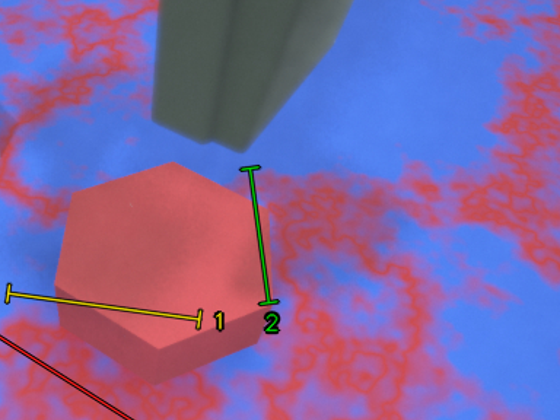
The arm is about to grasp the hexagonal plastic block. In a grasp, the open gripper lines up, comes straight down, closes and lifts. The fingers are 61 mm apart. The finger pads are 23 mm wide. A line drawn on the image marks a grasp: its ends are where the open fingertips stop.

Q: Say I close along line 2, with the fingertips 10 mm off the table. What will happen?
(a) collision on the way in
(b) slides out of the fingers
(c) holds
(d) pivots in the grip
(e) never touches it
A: a
